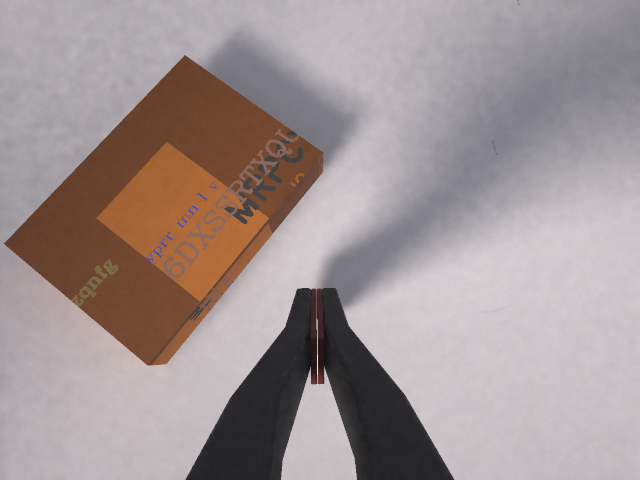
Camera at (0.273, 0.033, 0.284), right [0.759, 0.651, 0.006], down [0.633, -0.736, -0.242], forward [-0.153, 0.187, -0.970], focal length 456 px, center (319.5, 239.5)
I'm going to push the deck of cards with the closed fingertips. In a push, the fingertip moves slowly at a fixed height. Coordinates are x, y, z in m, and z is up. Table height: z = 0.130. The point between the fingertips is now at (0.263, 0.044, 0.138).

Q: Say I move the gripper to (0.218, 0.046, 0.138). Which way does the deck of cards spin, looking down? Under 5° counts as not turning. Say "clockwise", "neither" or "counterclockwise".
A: counterclockwise

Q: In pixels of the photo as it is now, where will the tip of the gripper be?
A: (220, 213)
